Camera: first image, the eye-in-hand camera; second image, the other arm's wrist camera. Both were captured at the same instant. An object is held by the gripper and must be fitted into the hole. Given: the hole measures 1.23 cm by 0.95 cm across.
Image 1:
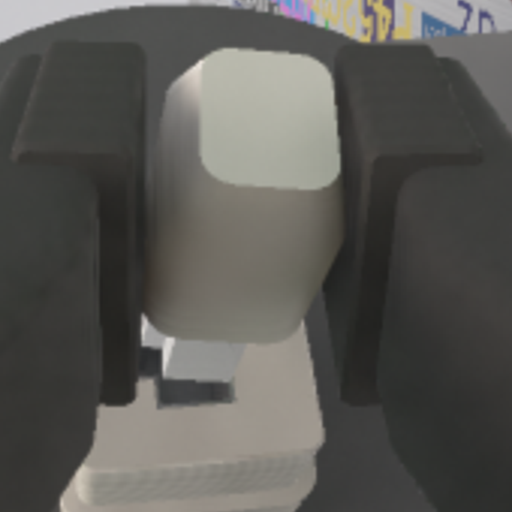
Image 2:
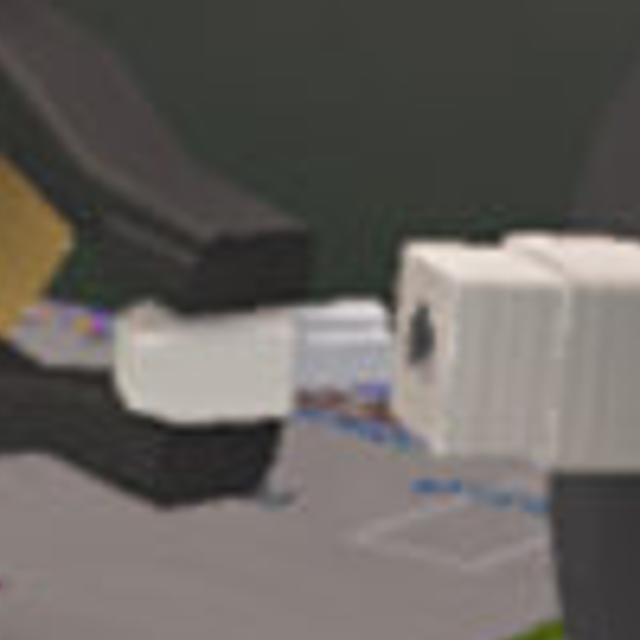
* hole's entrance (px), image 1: (189, 347)
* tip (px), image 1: (196, 328)
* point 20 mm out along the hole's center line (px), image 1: (207, 269)
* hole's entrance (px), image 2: (420, 346)
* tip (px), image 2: (381, 346)
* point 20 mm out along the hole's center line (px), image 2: (282, 341)
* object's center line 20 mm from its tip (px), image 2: (244, 354)
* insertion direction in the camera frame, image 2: [0.94, 0.08, 0.33]
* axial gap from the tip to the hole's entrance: 5.6 mm
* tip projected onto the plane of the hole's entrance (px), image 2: (419, 347)
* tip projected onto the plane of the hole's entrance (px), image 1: (191, 348)

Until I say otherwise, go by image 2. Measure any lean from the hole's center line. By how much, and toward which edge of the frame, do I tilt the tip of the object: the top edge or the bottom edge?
5° toward the bottom edge

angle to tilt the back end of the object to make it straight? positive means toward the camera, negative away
-3°

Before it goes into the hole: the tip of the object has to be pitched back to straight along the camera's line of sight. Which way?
Toward the lens

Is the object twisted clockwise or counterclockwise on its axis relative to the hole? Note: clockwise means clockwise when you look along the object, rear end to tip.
clockwise

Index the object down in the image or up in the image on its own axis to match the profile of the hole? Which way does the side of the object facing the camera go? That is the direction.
up
